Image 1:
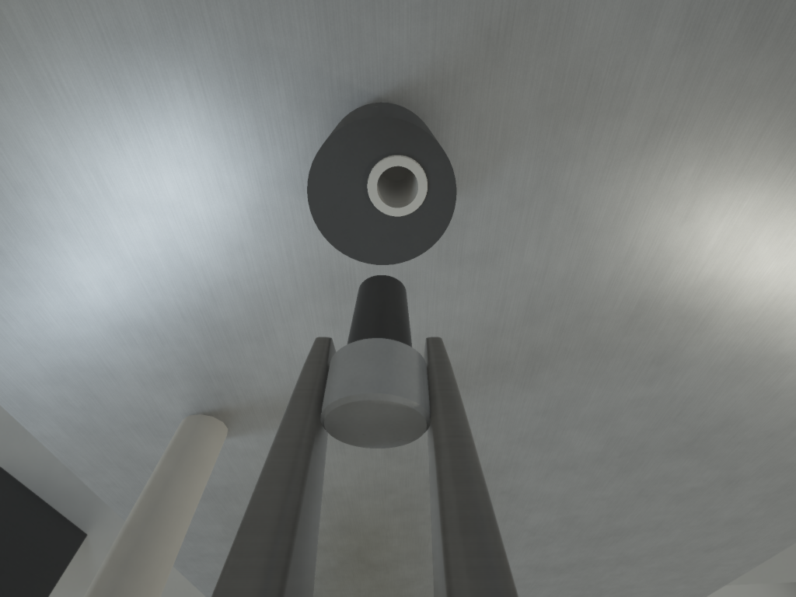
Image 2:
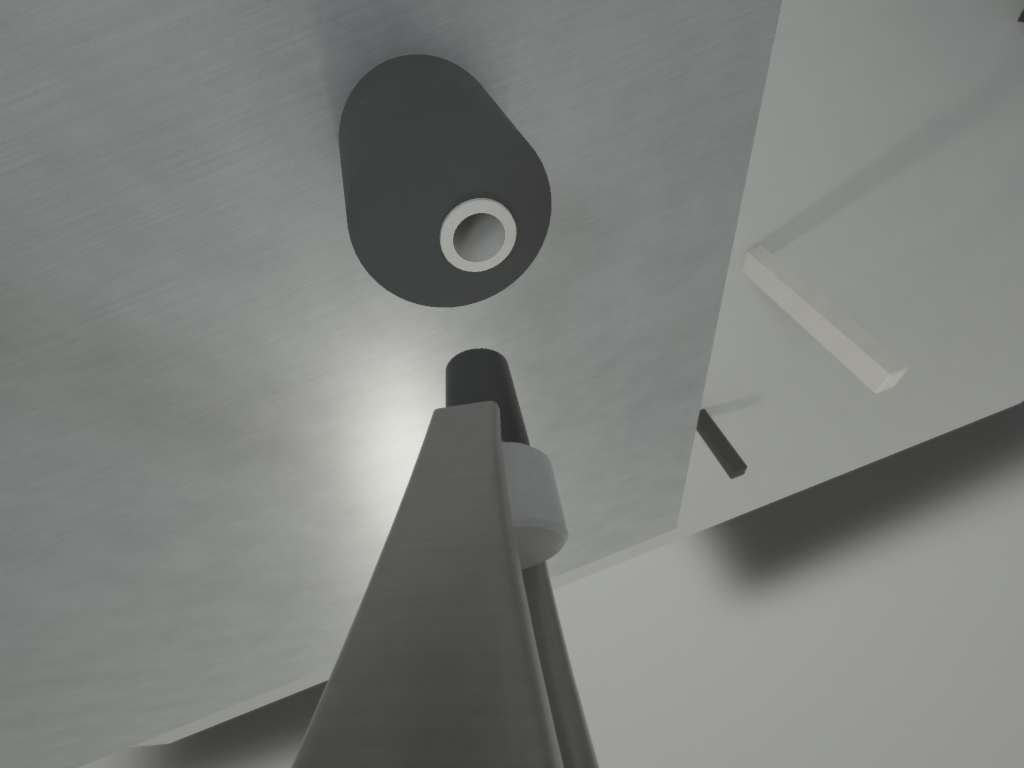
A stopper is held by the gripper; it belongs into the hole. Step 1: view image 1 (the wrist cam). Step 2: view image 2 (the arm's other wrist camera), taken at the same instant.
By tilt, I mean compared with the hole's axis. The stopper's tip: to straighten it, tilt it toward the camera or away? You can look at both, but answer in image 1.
Away, by 8°.

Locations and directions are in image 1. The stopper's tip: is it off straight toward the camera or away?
Toward, by 8°.

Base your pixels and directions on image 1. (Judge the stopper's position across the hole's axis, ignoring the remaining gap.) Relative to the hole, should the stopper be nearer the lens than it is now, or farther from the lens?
Nearer

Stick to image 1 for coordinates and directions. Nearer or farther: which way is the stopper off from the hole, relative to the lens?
Farther

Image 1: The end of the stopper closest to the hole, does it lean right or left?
It leans right.

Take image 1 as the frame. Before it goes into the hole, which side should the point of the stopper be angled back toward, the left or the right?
It should be angled back toward the left.

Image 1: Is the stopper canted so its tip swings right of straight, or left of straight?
Right

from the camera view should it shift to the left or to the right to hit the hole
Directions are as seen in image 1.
to the right

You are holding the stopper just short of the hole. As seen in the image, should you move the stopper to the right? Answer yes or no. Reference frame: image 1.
Yes

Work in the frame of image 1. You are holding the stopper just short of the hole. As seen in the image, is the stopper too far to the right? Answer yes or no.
No
